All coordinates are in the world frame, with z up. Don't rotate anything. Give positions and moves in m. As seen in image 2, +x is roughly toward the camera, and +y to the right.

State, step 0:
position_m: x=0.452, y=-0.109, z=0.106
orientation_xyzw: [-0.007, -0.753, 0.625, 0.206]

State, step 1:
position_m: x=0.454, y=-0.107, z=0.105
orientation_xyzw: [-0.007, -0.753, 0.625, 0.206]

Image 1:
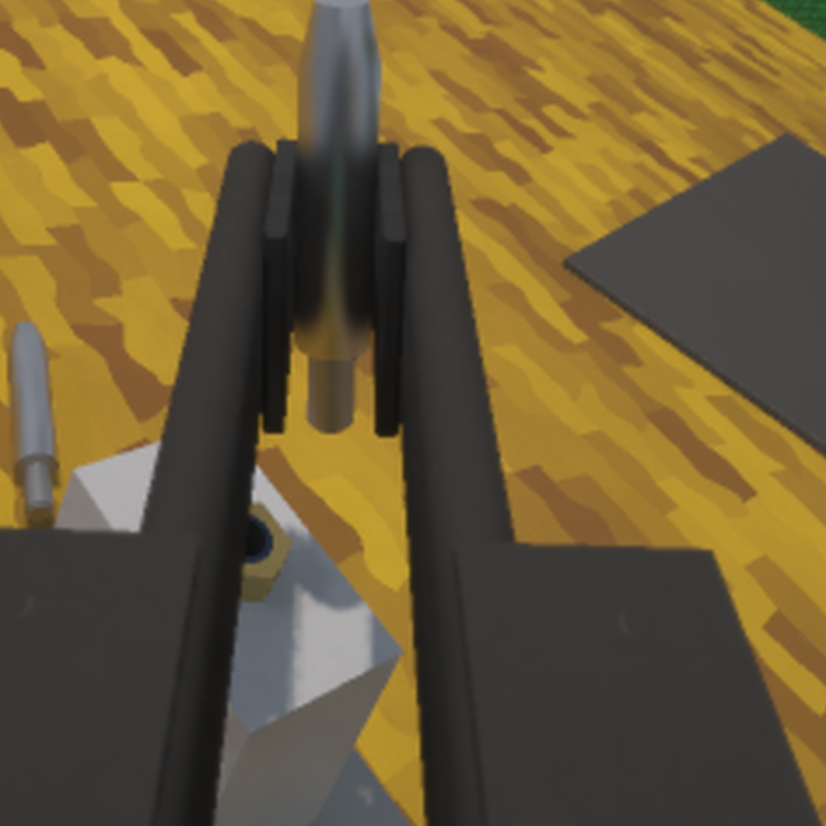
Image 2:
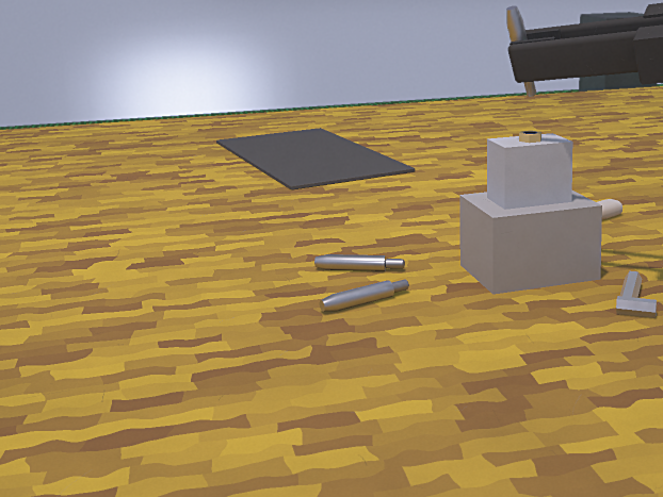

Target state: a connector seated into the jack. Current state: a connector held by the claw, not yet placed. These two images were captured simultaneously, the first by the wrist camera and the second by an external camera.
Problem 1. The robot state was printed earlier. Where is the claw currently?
x=0.454, y=-0.107, z=0.105

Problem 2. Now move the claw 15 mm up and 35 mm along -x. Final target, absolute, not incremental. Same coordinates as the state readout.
x=0.419, y=-0.107, z=0.120
